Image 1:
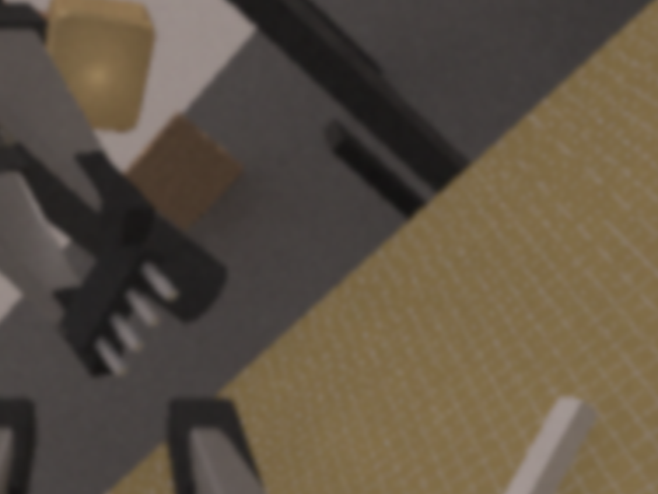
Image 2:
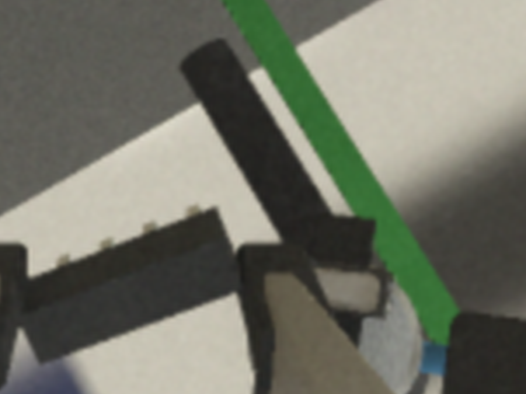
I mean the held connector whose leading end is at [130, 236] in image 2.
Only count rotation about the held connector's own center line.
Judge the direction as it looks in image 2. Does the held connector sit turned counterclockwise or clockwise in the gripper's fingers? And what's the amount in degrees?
Counterclockwise, 23°
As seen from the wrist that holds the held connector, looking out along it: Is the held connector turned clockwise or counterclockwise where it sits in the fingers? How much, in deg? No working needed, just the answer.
Counterclockwise, 23°
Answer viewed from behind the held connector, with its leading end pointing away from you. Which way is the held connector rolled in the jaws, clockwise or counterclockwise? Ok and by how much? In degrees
Counterclockwise, 23°
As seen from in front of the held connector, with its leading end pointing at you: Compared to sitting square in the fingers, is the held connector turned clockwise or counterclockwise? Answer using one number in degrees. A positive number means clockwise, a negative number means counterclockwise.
23
